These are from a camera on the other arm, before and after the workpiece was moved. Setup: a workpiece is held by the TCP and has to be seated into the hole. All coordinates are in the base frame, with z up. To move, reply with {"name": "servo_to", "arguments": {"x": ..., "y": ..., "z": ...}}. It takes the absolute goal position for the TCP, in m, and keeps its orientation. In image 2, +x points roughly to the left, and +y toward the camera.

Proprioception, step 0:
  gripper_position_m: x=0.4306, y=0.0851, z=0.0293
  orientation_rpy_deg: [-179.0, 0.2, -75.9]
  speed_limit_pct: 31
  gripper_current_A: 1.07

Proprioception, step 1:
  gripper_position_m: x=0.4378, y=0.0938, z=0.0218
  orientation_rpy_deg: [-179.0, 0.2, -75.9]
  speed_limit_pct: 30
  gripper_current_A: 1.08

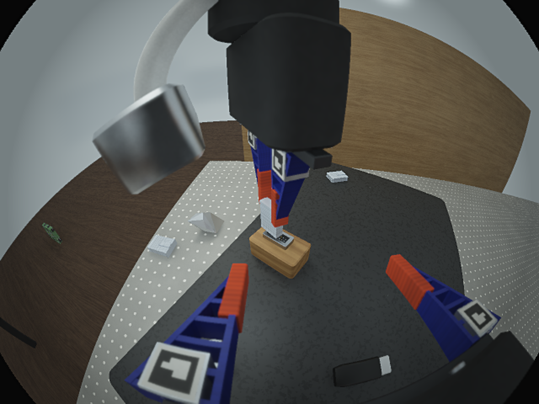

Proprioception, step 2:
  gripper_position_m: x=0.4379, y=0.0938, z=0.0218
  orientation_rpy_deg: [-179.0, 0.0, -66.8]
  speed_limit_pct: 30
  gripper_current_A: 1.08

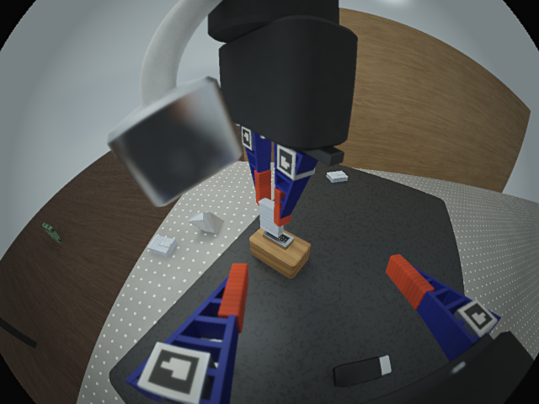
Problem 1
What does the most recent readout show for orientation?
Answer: [-179.0, 0.0, -66.8]
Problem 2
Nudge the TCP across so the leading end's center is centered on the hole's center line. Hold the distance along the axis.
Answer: {"name": "servo_to", "arguments": {"x": 0.4321, "y": 0.0962, "z": 0.0218}}
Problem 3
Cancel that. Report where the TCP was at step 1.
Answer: x=0.4378, y=0.0938, z=0.0218
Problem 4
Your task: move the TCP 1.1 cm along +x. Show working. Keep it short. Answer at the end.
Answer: Now at x=0.4379, y=0.0938, z=0.0218
Move by x=0.0110, y=0.0000, z=0.0000
x: 0.4379 + 0.0110 = 0.4489
y: 0.0938 + 0.0000 = 0.0938
z: 0.0218 + 0.0000 = 0.0218
Answer: {"name": "servo_to", "arguments": {"x": 0.4489, "y": 0.0938, "z": 0.0218}}
